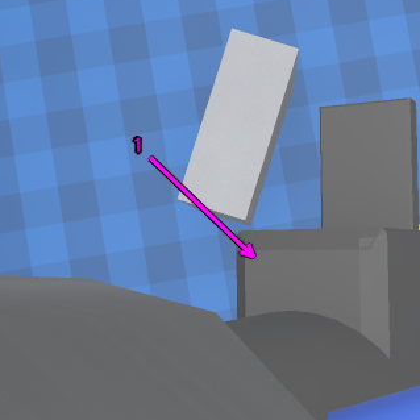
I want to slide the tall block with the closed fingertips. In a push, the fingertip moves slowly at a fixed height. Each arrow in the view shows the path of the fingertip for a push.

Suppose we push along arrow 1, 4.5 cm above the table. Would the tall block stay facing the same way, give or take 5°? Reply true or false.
false
